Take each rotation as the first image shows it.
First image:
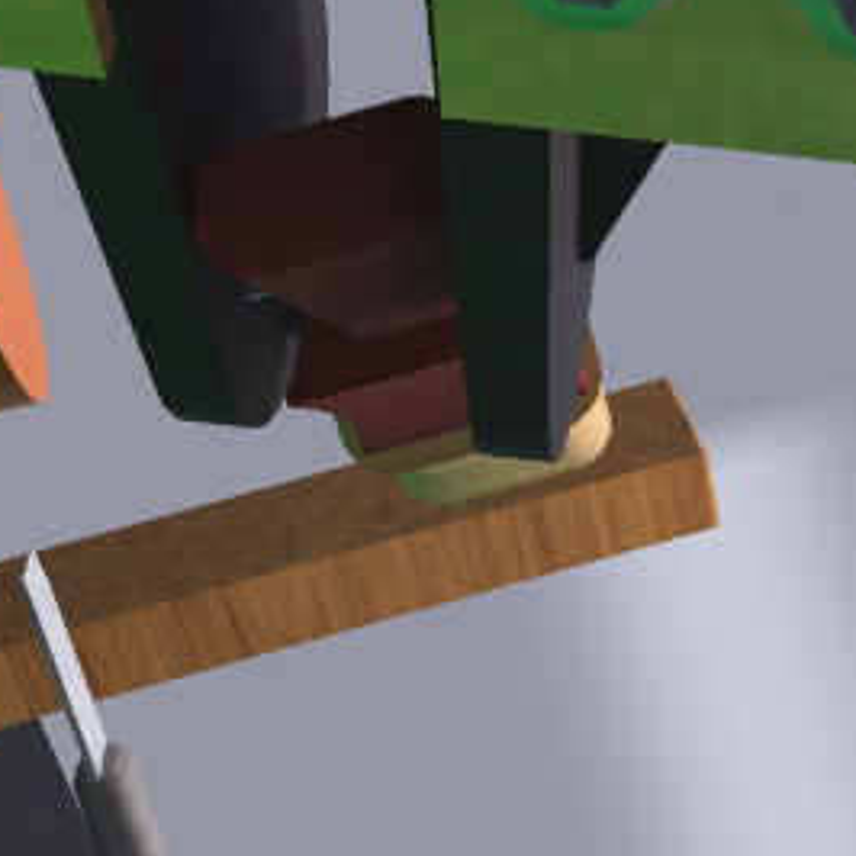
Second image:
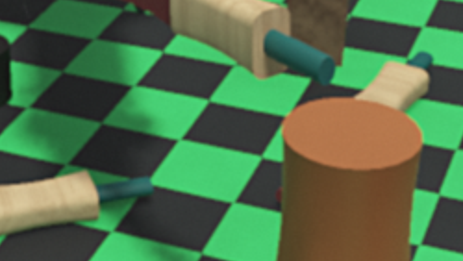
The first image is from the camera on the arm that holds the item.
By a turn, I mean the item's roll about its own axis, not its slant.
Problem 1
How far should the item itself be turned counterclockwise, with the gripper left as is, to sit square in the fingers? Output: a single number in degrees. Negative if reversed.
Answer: -22
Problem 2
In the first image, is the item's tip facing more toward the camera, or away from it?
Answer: Away
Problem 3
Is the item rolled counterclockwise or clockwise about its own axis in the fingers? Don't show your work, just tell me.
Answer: Counterclockwise
